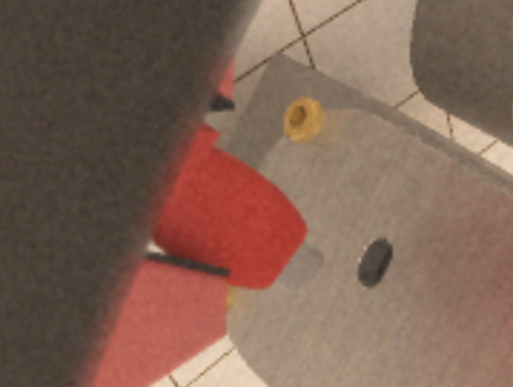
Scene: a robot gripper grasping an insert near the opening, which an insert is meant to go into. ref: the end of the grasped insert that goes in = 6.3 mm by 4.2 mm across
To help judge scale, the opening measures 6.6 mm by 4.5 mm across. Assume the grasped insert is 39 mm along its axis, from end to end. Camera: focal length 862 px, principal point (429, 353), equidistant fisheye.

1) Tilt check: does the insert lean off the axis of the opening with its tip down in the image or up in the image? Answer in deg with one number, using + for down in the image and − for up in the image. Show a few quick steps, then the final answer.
Tip at (306, 269)
20 mm back along its center line: (195, 202)
If it were straight, that would be at (173, 238)
The difference has a component of 40.0 px up in the image
At about 9.76 px/mm, that's 40.0 / 9.76 = 4.1 mm
Its back end leans asin(4.1 / 20) = 12° that way, so its tip points down in the image
=> 12

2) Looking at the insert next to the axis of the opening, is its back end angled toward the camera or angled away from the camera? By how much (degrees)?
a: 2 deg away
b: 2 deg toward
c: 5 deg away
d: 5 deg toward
d

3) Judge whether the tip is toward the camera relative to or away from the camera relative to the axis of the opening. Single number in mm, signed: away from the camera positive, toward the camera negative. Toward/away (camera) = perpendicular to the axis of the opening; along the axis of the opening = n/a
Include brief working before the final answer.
Tip at (306, 269), opening at (374, 262)
Gap along the axis ≈ 9.4 mm
Pushed straight in, it lands at (356, 281)
Its miss has a component of 11.7 px away from the camera
Scale that way ≈ 5.92 px/mm
Offset = 11.7 / 5.92 = 2.0 mm
=> 2.0

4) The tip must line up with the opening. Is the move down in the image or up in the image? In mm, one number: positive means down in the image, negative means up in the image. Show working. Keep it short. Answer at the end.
Tip at (306, 269), opening at (374, 262)
Gap along the axis ≈ 9.4 mm
Pushed straight in, it lands at (356, 281)
Its miss has a component of 22.7 px down in the image
Scale that way ≈ 7.89 px/mm
Offset = 22.7 / 7.89 = 2.9 mm
=> -2.9

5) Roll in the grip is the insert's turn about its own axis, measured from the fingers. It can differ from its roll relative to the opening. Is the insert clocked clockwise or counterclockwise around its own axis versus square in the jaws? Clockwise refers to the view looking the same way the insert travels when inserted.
clockwise
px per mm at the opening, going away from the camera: 6.0
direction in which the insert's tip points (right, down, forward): [0.45, 0.27, 0.85]
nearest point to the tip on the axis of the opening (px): (323, 248)
